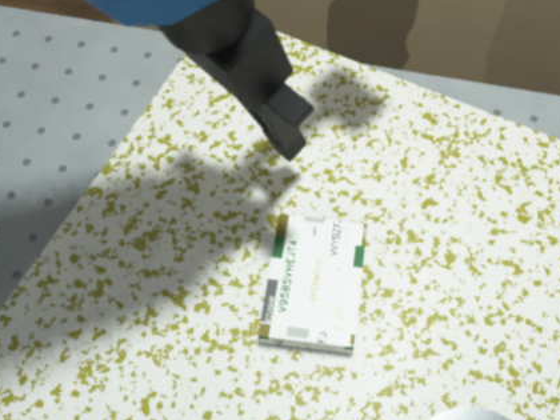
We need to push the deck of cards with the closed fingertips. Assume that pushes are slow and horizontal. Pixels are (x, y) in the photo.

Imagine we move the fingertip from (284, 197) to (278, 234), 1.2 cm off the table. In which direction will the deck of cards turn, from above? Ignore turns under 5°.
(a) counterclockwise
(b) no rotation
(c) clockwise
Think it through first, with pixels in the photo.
In the photo, it goes mostly down.
The center of mass is at (315, 281).
The push's line passes left of the center of mass.
Pushing down, left of the center of mass, turns it counterclockwise.
Answer: a
